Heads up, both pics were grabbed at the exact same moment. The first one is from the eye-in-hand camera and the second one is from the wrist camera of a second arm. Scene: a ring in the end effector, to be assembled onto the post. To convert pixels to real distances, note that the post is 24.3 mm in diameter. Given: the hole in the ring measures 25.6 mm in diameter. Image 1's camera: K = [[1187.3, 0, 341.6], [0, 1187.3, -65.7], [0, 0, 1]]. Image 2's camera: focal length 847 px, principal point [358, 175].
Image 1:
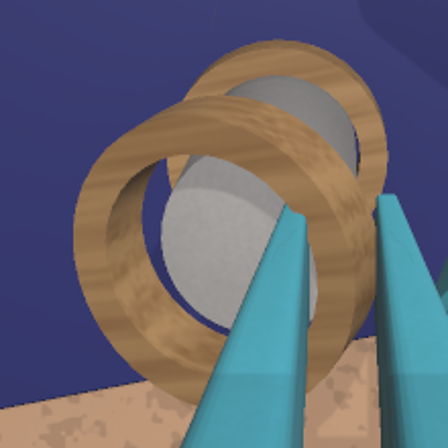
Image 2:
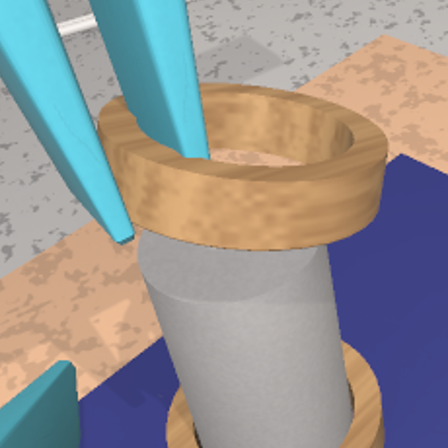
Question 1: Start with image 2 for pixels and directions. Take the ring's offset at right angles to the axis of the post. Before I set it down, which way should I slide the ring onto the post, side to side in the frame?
Left
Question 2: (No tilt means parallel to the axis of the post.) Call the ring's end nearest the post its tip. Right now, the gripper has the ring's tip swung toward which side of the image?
Left
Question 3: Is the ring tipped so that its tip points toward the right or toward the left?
Its tip points toward the left.
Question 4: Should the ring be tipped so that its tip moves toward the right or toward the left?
Its tip should move toward the right.
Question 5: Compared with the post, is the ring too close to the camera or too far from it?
Too close
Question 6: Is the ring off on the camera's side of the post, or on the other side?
the camera's side
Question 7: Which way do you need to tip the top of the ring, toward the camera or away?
toward
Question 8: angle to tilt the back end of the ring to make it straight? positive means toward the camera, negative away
+14°
